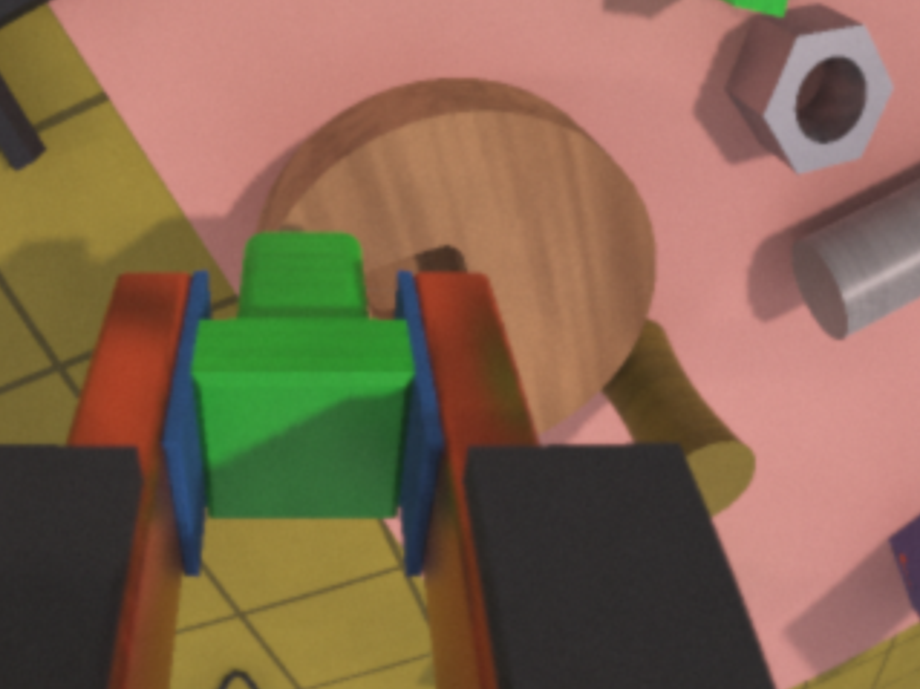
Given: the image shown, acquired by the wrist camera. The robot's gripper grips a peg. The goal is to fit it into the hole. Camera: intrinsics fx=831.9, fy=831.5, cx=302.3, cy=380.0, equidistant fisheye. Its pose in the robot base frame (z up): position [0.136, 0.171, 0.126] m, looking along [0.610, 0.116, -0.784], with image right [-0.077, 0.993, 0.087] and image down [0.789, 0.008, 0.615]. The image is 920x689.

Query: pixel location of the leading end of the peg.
(302, 281)
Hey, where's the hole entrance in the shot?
(421, 299)
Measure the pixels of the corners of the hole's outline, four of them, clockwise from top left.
(356, 274), (459, 240), (481, 323), (385, 354)
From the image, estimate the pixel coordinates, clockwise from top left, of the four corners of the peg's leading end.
(243, 232), (362, 232), (357, 328), (247, 328)
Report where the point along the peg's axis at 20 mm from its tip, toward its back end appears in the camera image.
(302, 373)
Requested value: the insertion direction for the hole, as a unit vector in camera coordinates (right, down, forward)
[-0.09, -0.61, 0.78]
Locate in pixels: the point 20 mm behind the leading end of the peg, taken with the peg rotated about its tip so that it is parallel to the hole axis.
(317, 368)
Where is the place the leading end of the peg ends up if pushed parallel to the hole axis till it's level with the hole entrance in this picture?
(296, 244)
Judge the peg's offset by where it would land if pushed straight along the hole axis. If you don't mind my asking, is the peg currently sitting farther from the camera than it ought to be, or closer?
closer
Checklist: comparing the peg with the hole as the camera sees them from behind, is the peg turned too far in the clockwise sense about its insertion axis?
Yes
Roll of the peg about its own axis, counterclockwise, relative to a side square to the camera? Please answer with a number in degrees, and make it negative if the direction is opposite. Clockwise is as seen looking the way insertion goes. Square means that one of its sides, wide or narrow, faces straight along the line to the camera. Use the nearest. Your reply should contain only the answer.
0.0
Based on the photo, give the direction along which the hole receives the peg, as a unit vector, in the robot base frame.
[0.00, 0.00, -1.00]
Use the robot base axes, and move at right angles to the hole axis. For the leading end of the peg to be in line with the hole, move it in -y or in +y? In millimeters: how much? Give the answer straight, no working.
+y, 20.7 mm
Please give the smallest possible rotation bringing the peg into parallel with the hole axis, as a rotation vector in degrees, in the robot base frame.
[-5, -2, 0]
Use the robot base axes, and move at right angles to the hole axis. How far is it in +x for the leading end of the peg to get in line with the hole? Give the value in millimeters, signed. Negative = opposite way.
9.2
